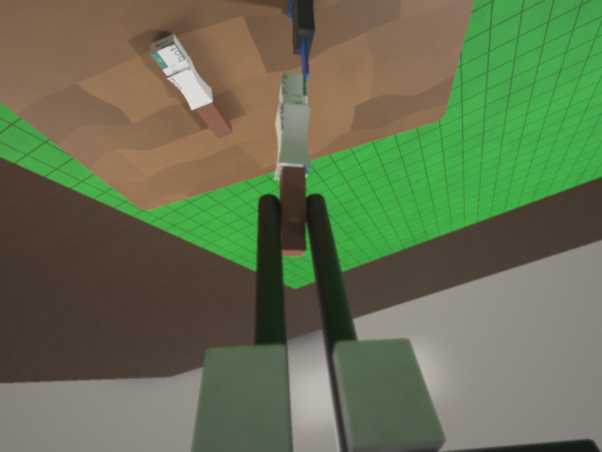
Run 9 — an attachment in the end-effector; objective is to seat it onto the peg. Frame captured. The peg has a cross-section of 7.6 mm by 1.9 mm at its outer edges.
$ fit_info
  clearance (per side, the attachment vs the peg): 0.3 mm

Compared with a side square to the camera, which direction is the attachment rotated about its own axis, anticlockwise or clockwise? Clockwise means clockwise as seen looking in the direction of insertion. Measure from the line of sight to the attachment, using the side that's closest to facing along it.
Clockwise
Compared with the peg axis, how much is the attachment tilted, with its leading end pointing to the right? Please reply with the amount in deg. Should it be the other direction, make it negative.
2
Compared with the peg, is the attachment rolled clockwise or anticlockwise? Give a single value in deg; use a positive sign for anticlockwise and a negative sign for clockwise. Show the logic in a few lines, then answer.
Across its leading end, its midline runs from (281, 84) to (303, 86)
Matched to the peg, that would run from (281, 83) to (303, 86)
So it's rolled about 2° anticlockwise
=> 2
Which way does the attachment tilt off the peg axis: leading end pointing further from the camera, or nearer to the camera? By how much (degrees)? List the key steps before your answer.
If it were straight, the attachment would be seen about 36° from end-on
It's seen about 51° from end-on
Its back end leans 51 - 36 = 15° further from the camera, so its leading end points nearer to the camera
=> 15 degrees nearer
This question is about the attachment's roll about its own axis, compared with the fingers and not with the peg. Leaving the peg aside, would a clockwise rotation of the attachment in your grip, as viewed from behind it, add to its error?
Yes
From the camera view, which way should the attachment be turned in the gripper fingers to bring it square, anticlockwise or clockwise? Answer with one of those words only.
anticlockwise
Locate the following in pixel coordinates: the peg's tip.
(305, 80)
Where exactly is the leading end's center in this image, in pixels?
(292, 85)
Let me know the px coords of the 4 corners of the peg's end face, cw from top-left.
(306, 74), (308, 74), (305, 86), (303, 86)
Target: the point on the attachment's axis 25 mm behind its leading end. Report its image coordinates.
(292, 131)
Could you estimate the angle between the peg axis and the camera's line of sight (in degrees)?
35
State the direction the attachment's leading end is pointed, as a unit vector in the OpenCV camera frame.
[0.00, -0.96, 0.27]
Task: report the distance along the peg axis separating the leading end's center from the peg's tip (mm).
5.6
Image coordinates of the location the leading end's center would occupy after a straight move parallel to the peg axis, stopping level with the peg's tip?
(292, 78)
